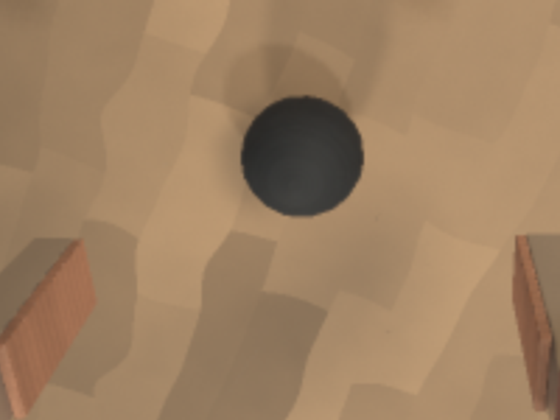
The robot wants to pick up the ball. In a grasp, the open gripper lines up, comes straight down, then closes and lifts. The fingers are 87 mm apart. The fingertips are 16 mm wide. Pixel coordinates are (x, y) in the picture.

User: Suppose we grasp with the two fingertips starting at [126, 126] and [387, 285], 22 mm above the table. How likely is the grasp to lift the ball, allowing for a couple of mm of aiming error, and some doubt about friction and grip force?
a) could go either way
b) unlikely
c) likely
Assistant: b
